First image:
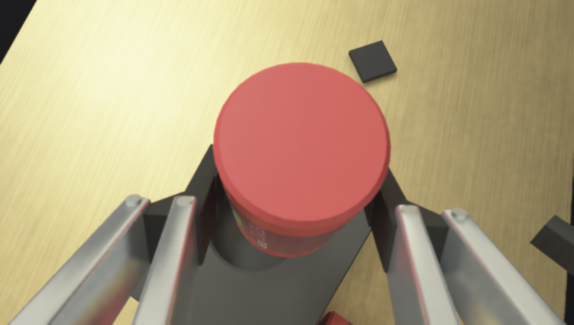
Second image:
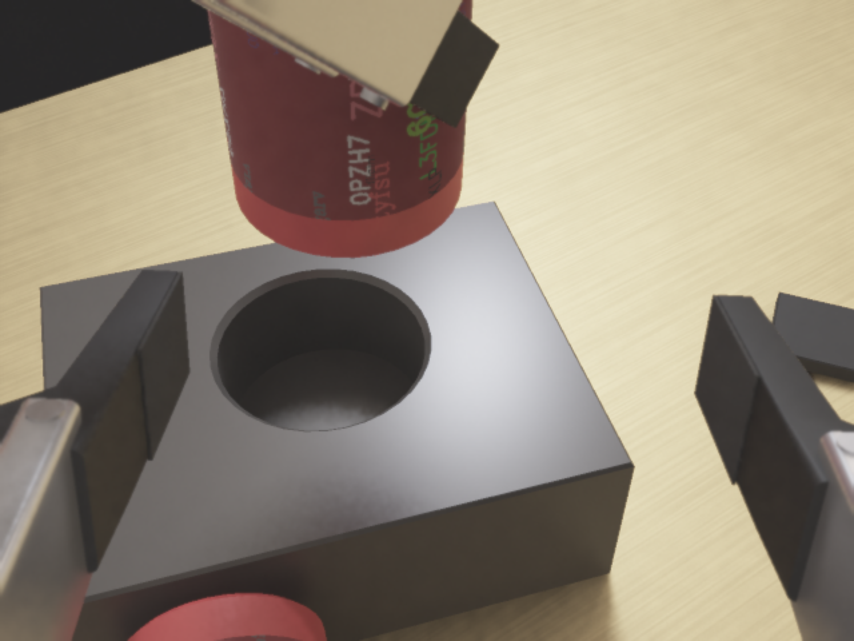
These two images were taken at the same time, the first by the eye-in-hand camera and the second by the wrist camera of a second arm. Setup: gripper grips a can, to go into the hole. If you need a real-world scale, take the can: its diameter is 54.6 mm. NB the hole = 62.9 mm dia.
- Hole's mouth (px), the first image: (255,222)
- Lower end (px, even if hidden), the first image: (287,201)
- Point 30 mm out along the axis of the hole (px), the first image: (253,213)
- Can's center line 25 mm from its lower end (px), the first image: (291,189)
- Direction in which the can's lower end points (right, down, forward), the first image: [-0.05, 0.31, 0.95]
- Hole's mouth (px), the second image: (321,344)
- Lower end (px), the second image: (349,186)
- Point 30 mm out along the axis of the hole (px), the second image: (312,271)
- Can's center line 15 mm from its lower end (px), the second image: (347,136)
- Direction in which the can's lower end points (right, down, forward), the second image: [-0.02, 0.69, 0.73]
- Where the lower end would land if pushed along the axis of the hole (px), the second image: (363,380)
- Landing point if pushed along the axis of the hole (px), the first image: (285,225)

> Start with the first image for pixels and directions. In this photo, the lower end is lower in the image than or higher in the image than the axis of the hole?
Lower

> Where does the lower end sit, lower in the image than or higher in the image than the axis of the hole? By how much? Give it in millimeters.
2 mm lower

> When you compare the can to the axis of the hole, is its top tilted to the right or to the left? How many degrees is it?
2° right

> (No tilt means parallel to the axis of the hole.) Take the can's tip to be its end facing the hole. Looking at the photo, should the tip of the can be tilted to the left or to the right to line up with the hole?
To the right.

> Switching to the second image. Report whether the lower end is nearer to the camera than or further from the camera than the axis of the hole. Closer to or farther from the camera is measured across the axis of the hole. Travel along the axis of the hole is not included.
Nearer

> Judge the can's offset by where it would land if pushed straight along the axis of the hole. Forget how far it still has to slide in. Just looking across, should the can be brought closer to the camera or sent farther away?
farther away
